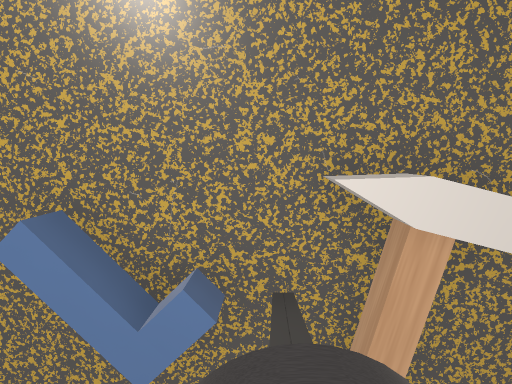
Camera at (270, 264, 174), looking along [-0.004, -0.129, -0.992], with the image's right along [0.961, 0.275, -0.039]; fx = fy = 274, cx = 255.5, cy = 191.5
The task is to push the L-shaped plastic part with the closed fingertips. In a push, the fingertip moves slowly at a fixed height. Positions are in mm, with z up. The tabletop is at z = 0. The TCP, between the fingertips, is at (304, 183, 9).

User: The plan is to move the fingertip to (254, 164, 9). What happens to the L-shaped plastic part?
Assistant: It slides along with almost no turn.

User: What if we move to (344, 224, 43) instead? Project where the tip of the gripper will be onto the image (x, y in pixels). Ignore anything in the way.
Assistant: (388, 277)

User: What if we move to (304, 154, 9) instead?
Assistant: (270, 336)

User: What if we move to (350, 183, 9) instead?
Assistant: (351, 316)

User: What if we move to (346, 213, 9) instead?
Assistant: (360, 271)
